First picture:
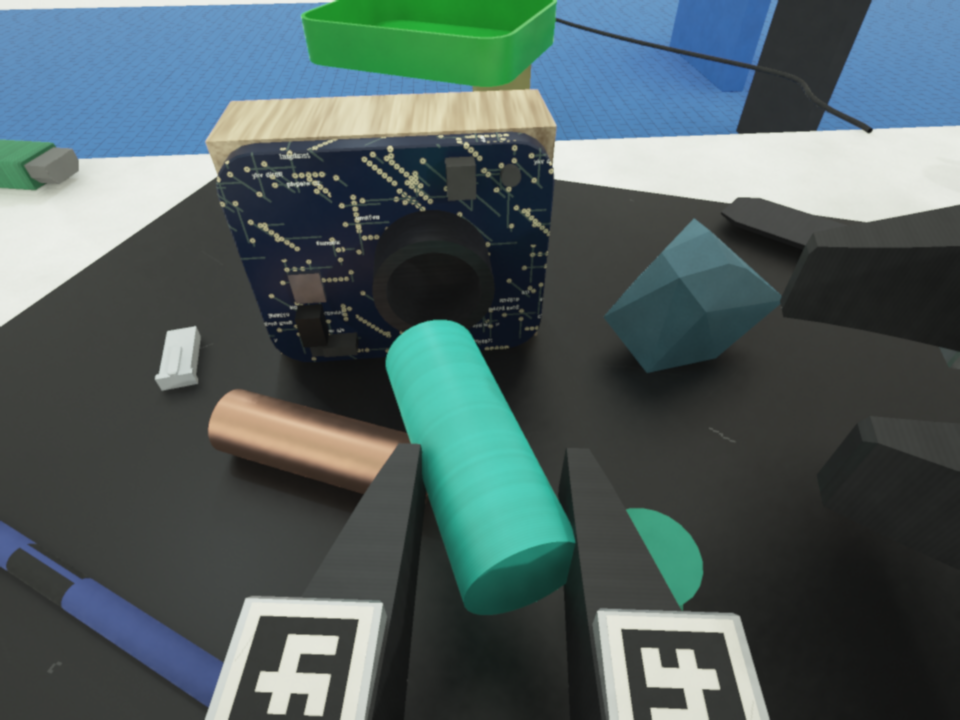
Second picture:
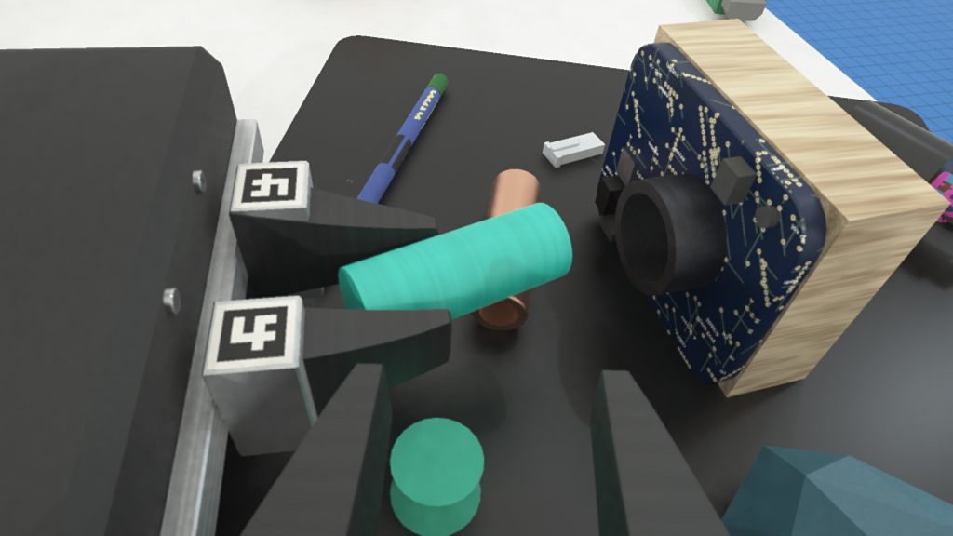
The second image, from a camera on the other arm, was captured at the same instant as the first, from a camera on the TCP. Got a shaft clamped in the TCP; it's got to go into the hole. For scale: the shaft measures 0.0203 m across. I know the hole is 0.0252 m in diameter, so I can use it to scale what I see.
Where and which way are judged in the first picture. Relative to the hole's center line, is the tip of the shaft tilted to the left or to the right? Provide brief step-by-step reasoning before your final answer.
Tip at (431, 357)
50 mm back along its center line: (516, 557)
If it were straight, that would be at (442, 577)
The difference has a component of 74.7 px to the right
At about 6.32 px/mm, that's 74.7 / 6.32 = 11.8 mm
Its tail end leans asin(11.8 / 50) = 14° that way, so its tip points to the left
Final answer: left

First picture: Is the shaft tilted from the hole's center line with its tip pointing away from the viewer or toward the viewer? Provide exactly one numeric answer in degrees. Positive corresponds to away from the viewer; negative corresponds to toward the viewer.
1

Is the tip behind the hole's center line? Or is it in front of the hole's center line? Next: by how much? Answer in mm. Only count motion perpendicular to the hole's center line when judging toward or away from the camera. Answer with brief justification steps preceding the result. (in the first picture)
The first picture: tip at (431, 357), hole at (434, 293)
The second picture: tip at (548, 240), hole at (642, 238)
Let g be the gap along the axis, d the offset away from the first picture's camera, and s the offset to the right in the first picture
s ≈ -1.7 mm
In the first picture it looks 14.0 mm out along the axis: 0.6 g + 0.8 d + 0.01 s = 14.0
In the second picture it looks 23.6 mm out along the axis: 0.88 g + 0.37 d - 0.31 s = 23.6
Solving: g = 27.5 mm, d = -3.1 mm
Final answer: 3.1 mm in front
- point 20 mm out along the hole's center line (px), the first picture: (437, 344)
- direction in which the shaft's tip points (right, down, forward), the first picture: [-0.33, -0.64, 0.69]
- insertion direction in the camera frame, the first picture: [-0.10, -0.70, 0.71]
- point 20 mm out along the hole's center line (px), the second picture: (575, 249)
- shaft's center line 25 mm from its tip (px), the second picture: (465, 270)
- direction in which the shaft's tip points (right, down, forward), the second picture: [0.86, -0.31, 0.40]
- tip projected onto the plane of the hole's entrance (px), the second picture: (643, 224)
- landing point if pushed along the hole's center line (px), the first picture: (427, 282)
